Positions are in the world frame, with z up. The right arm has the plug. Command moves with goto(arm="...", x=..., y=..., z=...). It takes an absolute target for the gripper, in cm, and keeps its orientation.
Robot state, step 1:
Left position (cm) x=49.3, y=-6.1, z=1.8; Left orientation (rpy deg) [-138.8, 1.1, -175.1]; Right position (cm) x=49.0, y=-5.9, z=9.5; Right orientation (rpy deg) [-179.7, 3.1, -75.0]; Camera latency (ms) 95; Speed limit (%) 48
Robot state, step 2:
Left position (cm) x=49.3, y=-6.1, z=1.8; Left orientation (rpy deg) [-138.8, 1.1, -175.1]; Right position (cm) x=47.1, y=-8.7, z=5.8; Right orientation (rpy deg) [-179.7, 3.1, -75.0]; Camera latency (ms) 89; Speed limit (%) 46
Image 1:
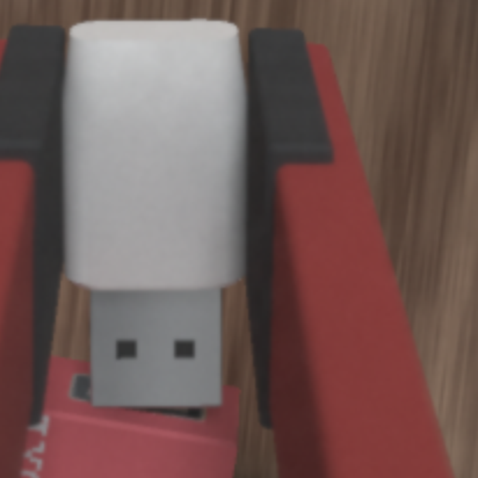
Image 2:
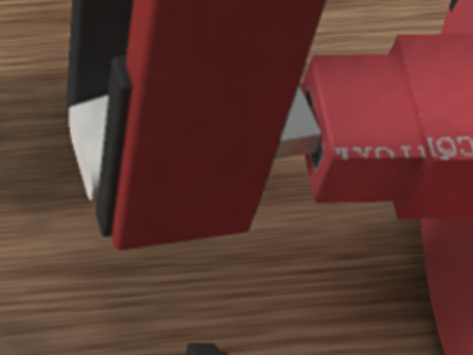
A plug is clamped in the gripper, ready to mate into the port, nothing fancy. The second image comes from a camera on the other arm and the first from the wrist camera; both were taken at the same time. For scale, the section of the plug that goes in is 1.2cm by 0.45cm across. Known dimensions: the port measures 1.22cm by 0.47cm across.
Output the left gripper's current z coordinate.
1.8 cm
